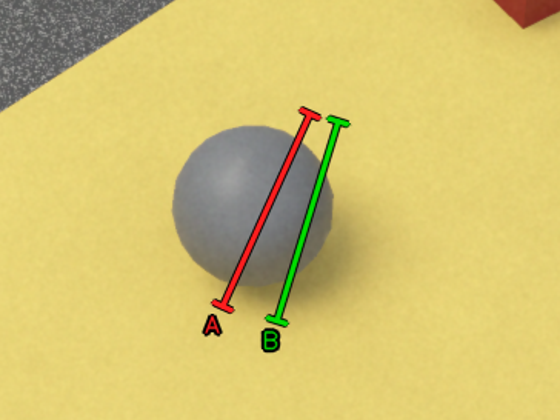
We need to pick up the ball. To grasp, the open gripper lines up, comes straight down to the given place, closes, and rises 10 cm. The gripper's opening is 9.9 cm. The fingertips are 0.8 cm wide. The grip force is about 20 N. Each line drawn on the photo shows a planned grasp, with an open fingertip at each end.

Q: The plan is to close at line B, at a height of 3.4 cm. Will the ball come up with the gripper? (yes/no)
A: no
